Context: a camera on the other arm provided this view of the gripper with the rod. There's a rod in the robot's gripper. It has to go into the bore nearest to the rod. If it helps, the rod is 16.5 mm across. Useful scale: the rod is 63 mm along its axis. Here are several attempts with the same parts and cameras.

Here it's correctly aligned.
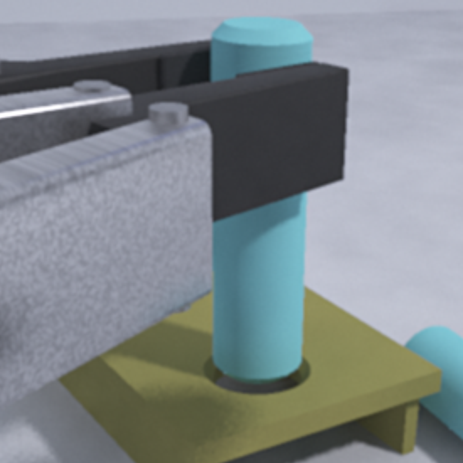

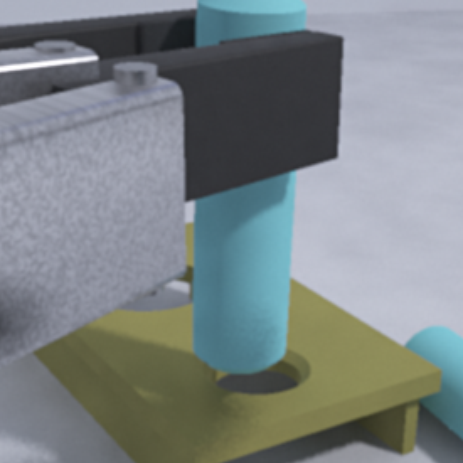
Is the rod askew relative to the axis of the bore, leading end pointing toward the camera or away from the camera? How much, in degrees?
1.9° away
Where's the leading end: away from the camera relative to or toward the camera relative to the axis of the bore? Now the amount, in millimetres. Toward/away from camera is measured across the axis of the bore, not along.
8.3 mm toward
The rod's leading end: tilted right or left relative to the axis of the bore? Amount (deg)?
1.6° left
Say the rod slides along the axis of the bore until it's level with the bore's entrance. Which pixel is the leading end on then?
(238, 389)
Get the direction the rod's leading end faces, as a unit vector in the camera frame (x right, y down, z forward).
[-0.07, 0.88, 0.47]

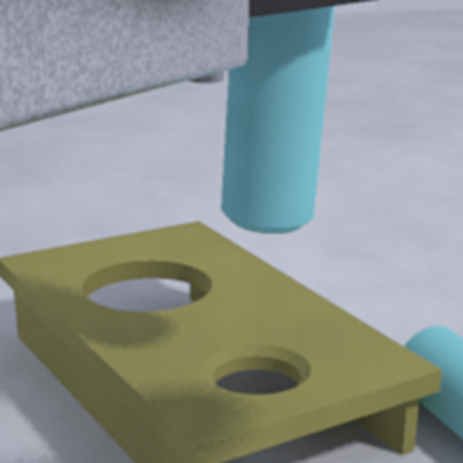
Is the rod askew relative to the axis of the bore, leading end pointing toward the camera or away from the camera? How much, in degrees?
0.6° away
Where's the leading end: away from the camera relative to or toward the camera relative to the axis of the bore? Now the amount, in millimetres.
1.4 mm away
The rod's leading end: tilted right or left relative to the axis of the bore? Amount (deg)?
3.3° left
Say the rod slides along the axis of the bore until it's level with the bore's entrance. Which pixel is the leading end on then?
(264, 365)
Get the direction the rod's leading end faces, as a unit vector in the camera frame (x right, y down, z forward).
[-0.09, 0.89, 0.45]
